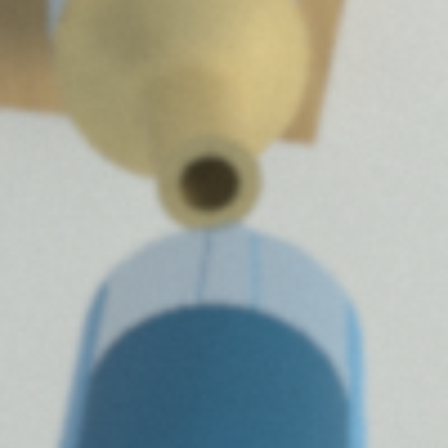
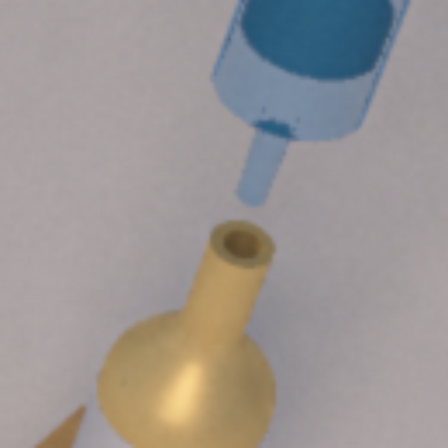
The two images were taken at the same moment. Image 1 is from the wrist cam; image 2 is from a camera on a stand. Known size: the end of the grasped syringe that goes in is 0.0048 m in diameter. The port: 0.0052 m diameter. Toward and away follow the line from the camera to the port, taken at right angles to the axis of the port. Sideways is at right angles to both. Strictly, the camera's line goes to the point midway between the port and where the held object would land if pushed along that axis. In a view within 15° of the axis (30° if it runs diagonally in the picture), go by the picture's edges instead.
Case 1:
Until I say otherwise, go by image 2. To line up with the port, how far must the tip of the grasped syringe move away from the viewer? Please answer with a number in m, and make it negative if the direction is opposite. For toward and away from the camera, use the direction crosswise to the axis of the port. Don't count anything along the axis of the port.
0.0007
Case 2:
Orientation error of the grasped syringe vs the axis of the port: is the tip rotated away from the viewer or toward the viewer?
toward
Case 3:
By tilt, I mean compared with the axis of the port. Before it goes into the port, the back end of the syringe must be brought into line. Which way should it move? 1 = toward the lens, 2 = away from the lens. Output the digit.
1
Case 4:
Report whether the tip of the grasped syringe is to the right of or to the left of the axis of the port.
left
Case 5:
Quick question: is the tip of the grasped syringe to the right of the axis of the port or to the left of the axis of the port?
left
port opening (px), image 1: [209, 184]
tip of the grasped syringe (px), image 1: [231, 243]
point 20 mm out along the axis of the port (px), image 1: [234, 294]
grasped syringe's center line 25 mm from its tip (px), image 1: [217, 410]
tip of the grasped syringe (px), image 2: [250, 197]
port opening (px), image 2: [242, 244]
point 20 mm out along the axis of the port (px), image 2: [281, 139]
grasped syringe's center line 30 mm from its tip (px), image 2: [318, 14]
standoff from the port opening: 0.0091 m
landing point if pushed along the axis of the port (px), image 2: [232, 244]
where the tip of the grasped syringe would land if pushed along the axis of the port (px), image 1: [220, 195]
